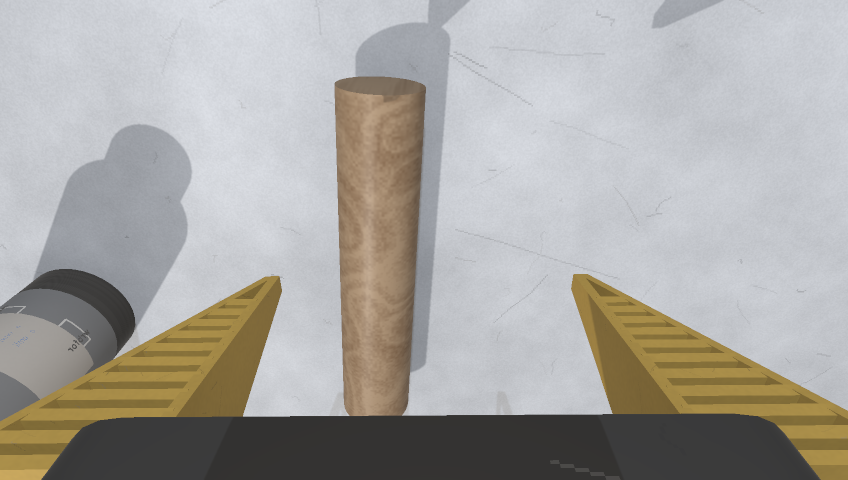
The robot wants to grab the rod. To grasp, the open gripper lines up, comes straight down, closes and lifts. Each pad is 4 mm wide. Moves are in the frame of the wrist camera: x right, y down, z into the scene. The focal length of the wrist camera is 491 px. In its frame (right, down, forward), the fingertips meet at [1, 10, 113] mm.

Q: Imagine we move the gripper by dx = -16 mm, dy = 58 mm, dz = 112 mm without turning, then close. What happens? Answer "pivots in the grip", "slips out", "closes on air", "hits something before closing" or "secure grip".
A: secure grip

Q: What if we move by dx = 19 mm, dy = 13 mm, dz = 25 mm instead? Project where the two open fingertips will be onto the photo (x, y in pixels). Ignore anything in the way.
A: [373, 321] and [612, 320]

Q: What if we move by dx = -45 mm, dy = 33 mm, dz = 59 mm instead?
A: [201, 361] and [392, 360]

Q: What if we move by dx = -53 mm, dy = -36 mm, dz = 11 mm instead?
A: [83, 137] and [348, 135]
